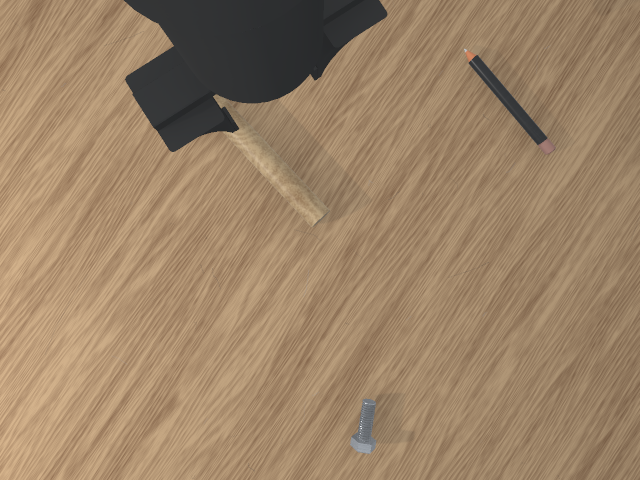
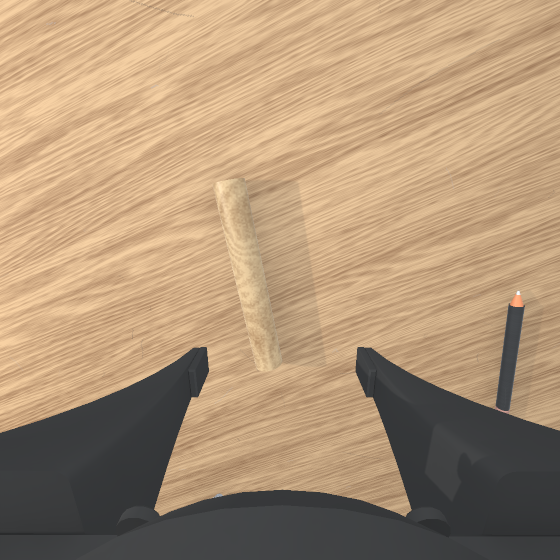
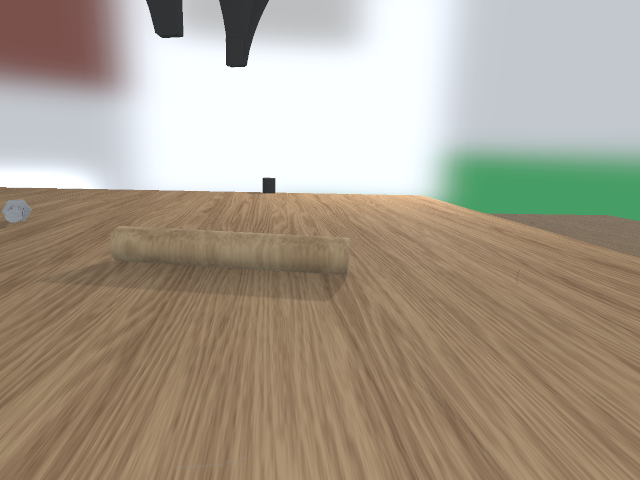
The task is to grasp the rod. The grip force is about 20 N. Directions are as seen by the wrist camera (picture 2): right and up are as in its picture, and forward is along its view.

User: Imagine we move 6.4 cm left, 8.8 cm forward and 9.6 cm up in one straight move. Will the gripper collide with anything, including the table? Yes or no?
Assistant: Yes
